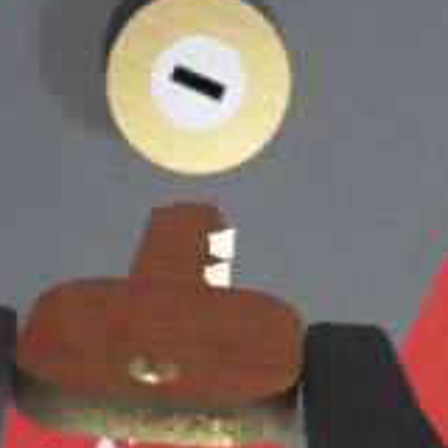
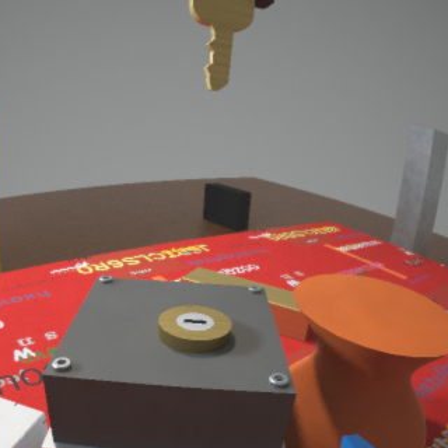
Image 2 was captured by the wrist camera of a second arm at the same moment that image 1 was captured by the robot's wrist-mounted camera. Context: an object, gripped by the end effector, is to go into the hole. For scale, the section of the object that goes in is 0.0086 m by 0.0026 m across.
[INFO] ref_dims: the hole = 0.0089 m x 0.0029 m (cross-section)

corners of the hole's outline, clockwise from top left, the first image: (175, 62), (228, 85), (220, 103), (168, 80)

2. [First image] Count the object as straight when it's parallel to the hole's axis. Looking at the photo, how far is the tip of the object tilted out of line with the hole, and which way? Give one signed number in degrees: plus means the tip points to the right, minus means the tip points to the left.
5°

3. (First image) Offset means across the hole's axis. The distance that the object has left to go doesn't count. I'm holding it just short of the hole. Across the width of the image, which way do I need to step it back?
To the right.

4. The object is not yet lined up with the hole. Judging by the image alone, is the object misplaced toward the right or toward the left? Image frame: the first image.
Toward the left
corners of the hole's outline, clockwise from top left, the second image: (183, 319), (206, 320), (206, 324), (183, 322)
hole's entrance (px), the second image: (195, 321)
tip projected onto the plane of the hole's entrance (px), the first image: (193, 77)
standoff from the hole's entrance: 85.1 mm
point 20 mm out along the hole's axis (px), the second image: (198, 273)
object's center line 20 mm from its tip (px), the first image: (178, 291)

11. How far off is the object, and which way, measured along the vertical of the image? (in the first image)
0.9 mm toward the top

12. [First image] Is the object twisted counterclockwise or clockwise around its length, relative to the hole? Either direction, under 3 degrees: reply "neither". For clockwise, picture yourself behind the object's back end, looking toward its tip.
counterclockwise

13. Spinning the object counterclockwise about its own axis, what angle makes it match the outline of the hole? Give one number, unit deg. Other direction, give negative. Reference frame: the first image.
-20

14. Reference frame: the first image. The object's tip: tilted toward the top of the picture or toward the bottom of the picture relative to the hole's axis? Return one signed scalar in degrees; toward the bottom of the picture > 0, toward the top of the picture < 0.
-4
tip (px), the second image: (213, 90)
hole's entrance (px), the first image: (198, 83)
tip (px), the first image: (198, 215)
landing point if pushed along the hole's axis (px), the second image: (197, 322)
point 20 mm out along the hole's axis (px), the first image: (199, 106)

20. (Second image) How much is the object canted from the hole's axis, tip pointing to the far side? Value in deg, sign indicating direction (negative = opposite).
-6

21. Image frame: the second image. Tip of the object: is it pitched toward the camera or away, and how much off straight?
Toward, 6°
